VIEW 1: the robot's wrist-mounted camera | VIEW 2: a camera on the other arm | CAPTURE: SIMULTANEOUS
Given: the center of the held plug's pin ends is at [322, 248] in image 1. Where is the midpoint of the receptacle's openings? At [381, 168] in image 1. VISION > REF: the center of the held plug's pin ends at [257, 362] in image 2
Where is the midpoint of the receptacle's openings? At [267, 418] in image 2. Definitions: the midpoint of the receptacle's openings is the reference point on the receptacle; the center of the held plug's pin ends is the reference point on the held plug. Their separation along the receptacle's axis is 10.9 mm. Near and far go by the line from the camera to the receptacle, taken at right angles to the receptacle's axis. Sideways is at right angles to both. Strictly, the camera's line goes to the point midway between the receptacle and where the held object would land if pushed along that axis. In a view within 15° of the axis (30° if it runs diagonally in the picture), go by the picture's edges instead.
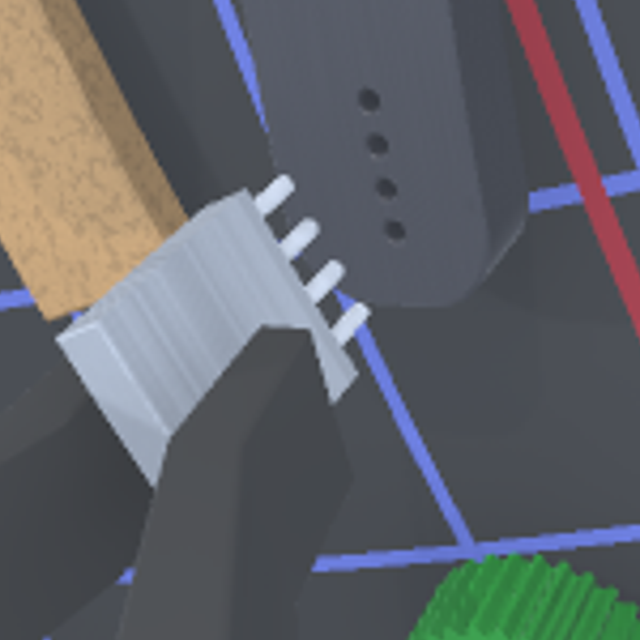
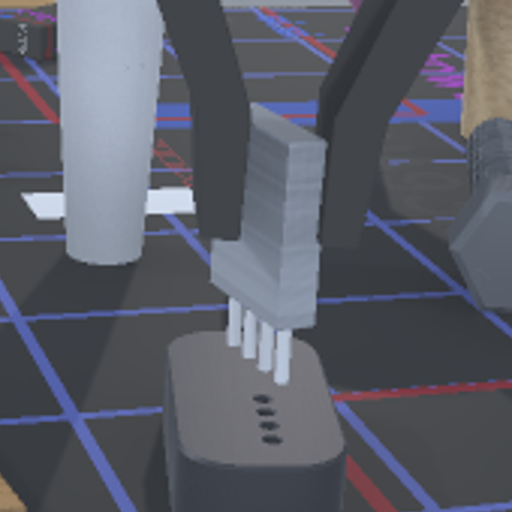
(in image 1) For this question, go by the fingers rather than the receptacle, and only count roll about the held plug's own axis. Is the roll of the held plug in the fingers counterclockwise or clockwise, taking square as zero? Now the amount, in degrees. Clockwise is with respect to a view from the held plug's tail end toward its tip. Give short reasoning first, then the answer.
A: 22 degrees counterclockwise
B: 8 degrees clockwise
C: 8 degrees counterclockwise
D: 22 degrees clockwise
Across its tip, its midline runs from [281, 177] to [364, 317]
Square in the fingers, that would run from [305, 173] to [339, 320]
So it's rolled about 22° counterclockwise
So: A

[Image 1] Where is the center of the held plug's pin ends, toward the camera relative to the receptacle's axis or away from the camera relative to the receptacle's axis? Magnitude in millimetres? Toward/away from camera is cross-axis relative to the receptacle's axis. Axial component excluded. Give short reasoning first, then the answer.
Image 1: tip at [322, 248], receptacle at [381, 168]
Image 2: tip at [257, 362], receptacle at [267, 418]
Let g be the gap along the axis, d the offset away from image 1's camera, and s the offset downward in image 1
s ≈ 1.6 mm
In image 1 it looks 10.4 mm out along the axis: 0.61 g + 0.8 d - 0.01 s = 10.4
In image 2 it looks 8.2 mm out along the axis: 0.92 g - 0.29 d - 0.28 s = 8.2
Solving: g = 10.9 mm, d = 4.7 mm
So: away, 4.7 mm

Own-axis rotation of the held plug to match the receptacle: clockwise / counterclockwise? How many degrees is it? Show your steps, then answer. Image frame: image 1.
Across its tip, its midline runs from [281, 177] to [364, 317]
Matched to the receptacle, that would run from [306, 173] to [339, 320]
So it's rolled about 22° counterclockwise
So: clockwise, 22 degrees
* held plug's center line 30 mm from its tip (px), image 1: [177, 398]
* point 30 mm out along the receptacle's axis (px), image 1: [247, 301]
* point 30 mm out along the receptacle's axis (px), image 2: [280, 231]
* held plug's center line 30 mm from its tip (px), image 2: [269, 166]
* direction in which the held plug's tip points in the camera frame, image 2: [-0.07, 0.92, 0.39]
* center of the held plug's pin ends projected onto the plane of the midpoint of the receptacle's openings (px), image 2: [252, 430]
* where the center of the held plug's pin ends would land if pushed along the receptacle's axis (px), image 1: [367, 203]

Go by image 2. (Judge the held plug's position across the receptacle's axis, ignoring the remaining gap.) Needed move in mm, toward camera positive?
-4.6 mm

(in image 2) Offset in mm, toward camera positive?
4.6 mm
